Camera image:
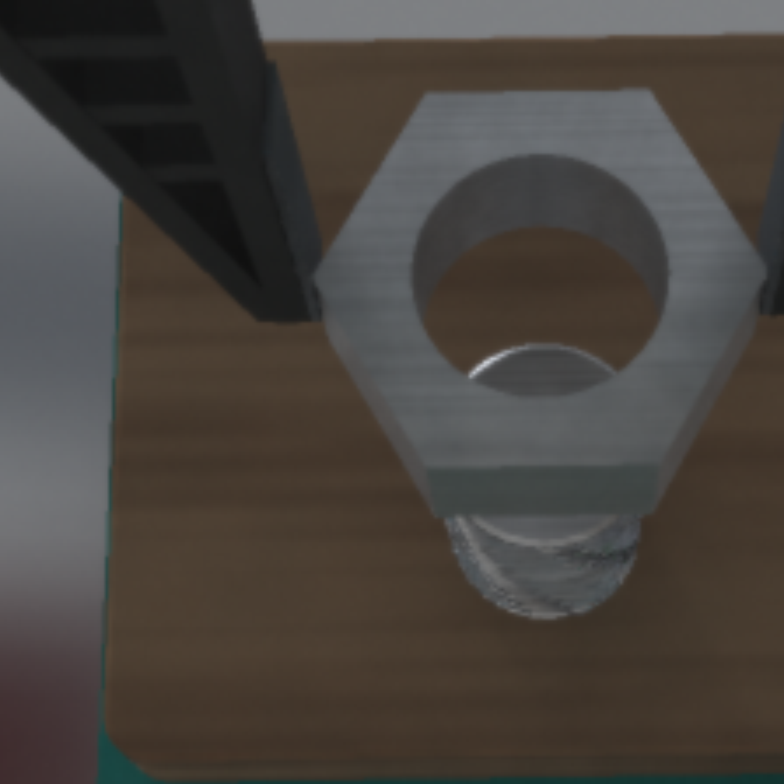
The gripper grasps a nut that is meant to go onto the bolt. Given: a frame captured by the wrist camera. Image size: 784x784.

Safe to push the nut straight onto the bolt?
Not yet. Shift the nut 5.2 mm toward the viewer. Then push it straight on.

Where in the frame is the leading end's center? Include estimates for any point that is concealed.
(541, 338)

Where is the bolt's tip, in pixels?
(543, 442)

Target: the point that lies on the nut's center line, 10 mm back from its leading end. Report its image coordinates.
(540, 292)

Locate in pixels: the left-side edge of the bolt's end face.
(444, 444)

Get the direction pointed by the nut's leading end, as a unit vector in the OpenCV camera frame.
[0.01, 0.30, 0.95]

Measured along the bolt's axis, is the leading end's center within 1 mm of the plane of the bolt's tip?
no

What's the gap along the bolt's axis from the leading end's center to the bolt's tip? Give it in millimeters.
8.7 mm

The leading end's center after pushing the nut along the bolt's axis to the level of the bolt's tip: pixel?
(541, 374)
